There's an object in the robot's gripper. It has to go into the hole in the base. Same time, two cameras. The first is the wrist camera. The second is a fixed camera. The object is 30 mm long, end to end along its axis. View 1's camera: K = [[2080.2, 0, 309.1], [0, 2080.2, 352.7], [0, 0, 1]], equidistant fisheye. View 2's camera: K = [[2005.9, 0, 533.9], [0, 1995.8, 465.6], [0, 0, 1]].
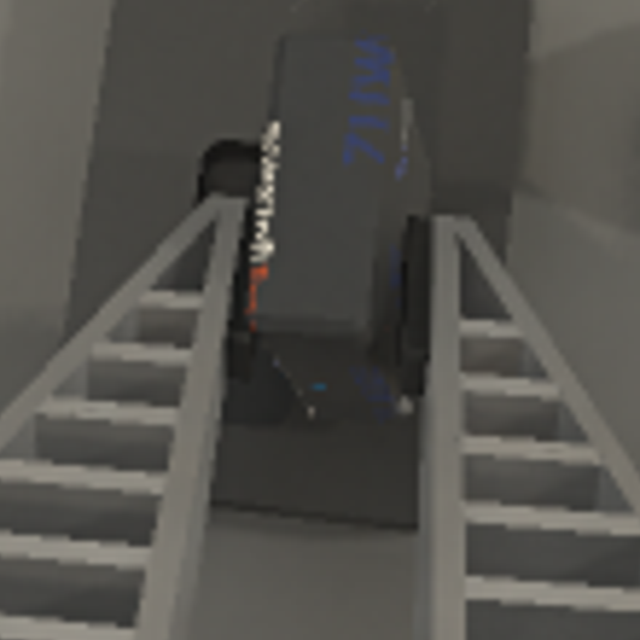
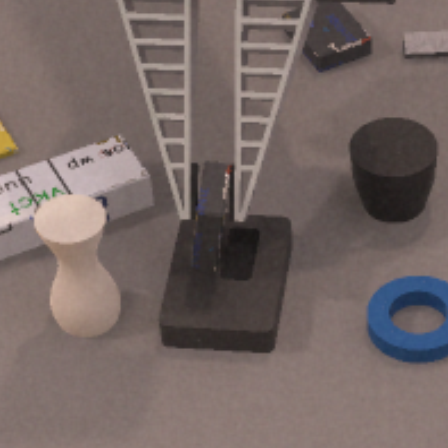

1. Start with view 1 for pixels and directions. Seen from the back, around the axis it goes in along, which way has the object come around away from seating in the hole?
Counterclockwise

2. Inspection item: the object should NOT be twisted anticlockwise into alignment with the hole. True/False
True

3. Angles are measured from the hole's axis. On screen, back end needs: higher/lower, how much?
Lower, 6.3°

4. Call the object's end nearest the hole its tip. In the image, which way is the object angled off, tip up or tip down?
Tip down

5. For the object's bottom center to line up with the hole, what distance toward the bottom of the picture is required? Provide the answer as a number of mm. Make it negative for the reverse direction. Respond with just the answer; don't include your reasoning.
-1

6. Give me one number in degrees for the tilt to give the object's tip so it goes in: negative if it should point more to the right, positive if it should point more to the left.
+9.2°

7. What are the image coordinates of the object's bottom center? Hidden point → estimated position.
(371, 291)

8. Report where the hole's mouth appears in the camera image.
(246, 282)

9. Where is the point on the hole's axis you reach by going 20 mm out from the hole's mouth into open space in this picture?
(239, 236)

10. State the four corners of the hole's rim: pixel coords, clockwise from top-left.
(204, 136), (324, 151), (288, 431), (166, 416)

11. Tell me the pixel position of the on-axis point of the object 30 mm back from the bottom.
(319, 176)

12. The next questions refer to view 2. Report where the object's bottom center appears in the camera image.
(207, 244)

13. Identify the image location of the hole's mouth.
(240, 253)

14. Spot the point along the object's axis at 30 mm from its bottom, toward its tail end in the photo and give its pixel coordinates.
(214, 187)

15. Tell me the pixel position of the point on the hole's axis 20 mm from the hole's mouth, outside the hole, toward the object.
(235, 211)

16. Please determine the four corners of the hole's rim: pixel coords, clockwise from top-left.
(229, 226), (260, 228), (251, 281), (219, 279)

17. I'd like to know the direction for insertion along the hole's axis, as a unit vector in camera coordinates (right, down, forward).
[-0.04, 0.63, 0.77]

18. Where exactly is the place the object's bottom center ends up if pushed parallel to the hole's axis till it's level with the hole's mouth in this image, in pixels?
(207, 251)

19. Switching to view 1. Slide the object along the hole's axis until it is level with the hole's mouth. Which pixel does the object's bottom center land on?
(370, 297)

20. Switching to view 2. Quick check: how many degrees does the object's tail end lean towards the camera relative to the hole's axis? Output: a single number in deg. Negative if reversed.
7.2

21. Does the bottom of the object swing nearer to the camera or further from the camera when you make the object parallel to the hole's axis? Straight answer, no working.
Nearer
